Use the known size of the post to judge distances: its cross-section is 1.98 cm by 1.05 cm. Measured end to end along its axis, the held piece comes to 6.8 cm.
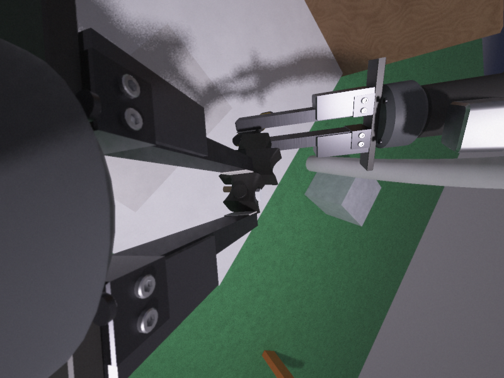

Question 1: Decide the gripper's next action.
Tilt the held piece's rear end 3 degrees left and 30 degrees up in the image, pivoting on its leading end. Roll it 4 degrees counterclockwise, as seen from its rear end. Move the held piece 15.8 mm left and 3.6 mm down in the image. Then push it straight on.

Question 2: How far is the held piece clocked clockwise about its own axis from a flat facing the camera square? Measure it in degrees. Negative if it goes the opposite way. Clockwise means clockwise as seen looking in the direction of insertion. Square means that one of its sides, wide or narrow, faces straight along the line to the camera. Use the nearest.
-24

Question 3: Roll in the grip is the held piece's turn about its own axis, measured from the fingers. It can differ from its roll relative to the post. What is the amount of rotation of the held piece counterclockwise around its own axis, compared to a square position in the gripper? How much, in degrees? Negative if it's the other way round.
-11
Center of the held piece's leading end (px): (257, 139)
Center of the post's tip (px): (241, 140)
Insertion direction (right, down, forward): [0.27, -0.49, 0.83]
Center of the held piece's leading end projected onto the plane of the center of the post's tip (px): (258, 138)
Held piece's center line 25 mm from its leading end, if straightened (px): (249, 148)
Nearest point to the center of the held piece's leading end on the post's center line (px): (240, 141)
